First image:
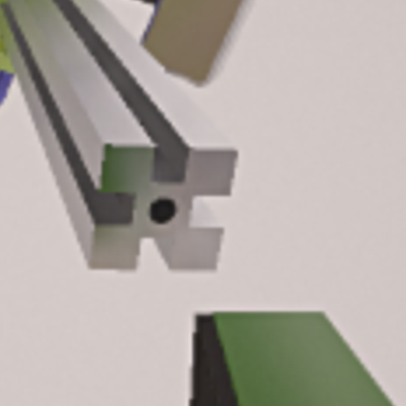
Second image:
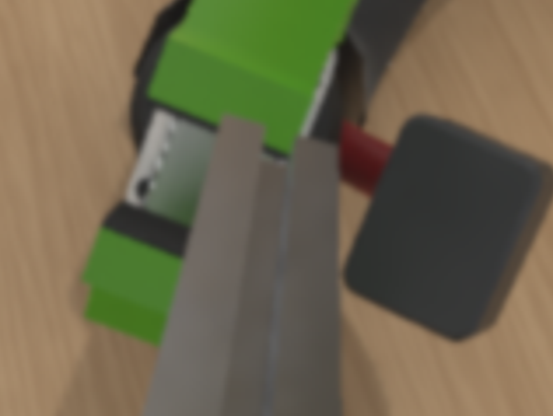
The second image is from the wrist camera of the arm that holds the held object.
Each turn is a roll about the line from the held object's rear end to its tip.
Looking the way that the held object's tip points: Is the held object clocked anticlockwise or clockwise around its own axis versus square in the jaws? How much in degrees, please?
clockwise, 17°
